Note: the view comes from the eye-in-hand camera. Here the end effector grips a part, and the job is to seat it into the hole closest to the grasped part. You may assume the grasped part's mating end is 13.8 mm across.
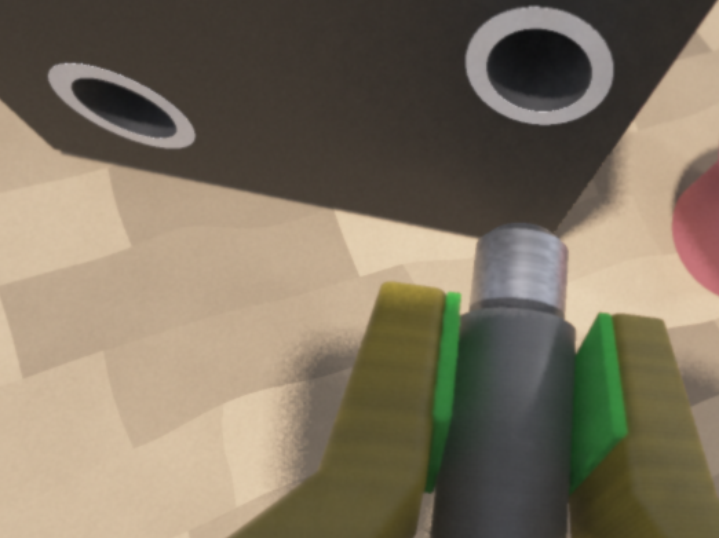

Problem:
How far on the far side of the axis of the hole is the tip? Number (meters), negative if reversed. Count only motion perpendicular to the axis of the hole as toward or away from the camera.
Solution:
0.0135
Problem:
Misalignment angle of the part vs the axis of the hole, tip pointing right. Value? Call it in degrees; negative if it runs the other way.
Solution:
-1.4
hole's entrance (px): [539, 74]
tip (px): [523, 239]
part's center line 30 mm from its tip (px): [506, 444]
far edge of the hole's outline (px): [535, 111]
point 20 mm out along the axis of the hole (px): [523, 208]
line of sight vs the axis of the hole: 46.6 deg
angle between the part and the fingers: 19.6 deg
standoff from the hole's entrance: 0.0172 m
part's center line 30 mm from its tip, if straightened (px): [500, 444]
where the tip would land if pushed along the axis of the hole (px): [534, 140]
